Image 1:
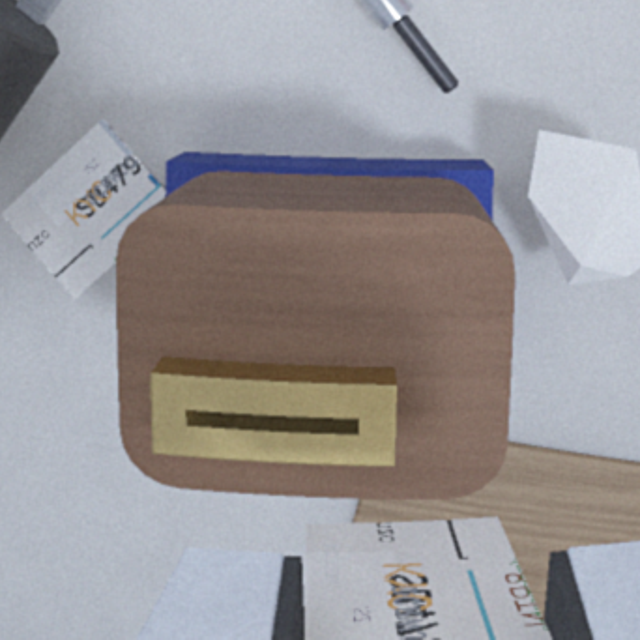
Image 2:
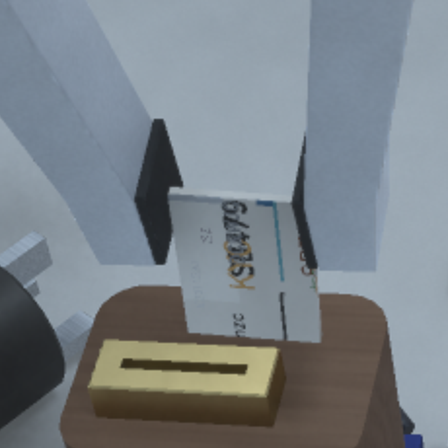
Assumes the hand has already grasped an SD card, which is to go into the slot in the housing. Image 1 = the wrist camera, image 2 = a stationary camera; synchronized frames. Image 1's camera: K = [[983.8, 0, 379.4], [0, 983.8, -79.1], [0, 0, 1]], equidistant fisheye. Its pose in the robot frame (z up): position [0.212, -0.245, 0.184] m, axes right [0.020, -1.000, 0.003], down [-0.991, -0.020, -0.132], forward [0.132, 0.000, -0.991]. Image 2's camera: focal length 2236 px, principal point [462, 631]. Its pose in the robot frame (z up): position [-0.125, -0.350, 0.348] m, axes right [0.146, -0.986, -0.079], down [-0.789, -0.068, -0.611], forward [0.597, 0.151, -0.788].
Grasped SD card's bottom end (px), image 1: [402, 528]
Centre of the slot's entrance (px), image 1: [271, 423]
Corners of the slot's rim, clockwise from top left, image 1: [185, 409], [359, 418], [359, 435], [185, 426]
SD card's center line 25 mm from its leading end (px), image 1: [423, 627]
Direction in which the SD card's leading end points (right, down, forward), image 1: [-0.06, 0.16, 0.99]
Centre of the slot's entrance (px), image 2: [183, 366]
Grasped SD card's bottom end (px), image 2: [255, 334]
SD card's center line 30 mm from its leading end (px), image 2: [239, 204]
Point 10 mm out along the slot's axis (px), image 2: [174, 328]
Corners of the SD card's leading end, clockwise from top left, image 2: [190, 325], [322, 335], [320, 343], [188, 333]
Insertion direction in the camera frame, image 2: [0.08, 0.61, 0.79]
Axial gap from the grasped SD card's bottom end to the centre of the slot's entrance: 17 mm
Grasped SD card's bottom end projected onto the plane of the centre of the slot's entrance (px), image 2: [269, 400]
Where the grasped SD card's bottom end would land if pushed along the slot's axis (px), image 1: [399, 474]
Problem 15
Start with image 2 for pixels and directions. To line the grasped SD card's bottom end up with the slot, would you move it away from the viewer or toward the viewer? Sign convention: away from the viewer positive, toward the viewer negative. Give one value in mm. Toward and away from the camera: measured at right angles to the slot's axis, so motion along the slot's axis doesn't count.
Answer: +14
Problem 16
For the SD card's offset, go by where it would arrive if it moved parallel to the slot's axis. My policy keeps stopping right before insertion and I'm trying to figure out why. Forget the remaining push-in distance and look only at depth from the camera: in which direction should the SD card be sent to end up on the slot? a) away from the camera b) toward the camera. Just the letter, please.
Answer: a
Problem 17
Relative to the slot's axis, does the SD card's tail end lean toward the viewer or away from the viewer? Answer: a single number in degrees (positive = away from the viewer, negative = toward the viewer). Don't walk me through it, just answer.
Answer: 0
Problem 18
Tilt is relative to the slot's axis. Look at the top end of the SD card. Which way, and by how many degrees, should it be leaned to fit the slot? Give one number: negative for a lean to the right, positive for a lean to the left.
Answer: +4°
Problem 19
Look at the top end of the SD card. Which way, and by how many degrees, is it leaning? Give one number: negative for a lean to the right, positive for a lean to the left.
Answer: -4°
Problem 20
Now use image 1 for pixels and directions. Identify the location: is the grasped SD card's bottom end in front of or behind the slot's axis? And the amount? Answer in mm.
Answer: Behind, 6 mm
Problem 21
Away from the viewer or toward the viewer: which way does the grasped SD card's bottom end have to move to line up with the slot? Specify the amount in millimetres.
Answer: Toward, 6 mm
